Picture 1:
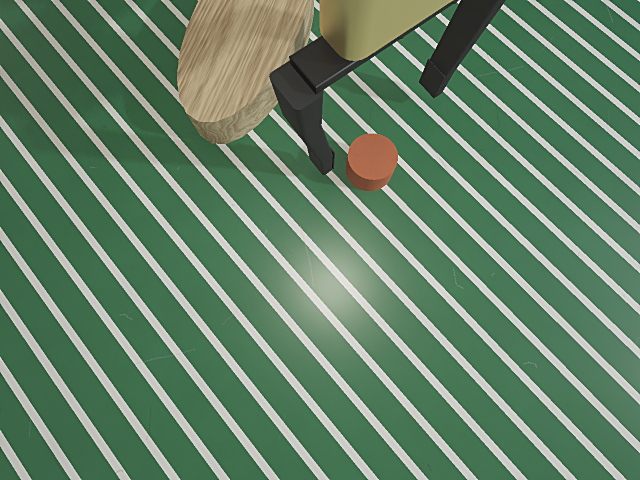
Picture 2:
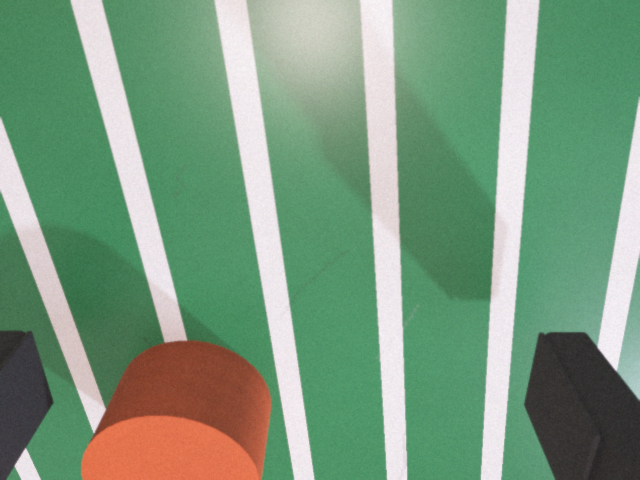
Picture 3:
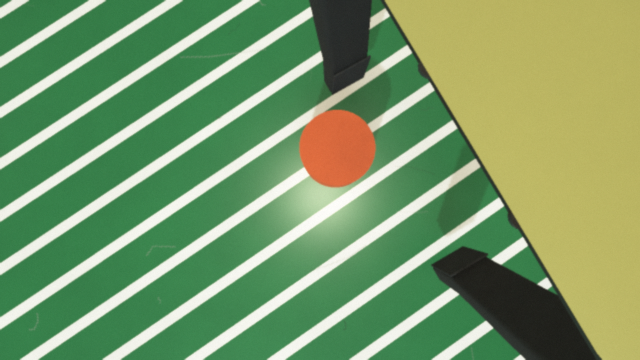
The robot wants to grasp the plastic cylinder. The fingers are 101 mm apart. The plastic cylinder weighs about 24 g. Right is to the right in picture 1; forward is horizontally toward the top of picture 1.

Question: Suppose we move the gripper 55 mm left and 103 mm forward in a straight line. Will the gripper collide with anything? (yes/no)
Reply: yes
